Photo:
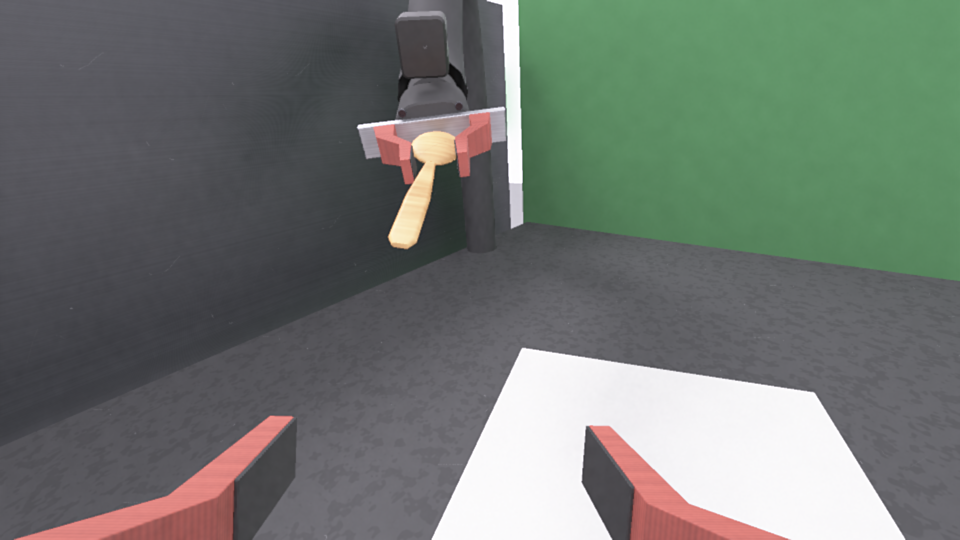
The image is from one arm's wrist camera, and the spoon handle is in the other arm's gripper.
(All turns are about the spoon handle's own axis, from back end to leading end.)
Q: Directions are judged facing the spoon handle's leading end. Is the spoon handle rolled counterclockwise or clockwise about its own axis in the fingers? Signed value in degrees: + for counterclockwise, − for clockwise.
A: -12
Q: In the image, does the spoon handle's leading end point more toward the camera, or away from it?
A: toward
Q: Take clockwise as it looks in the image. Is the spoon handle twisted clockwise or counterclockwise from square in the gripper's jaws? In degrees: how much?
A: 12 degrees clockwise
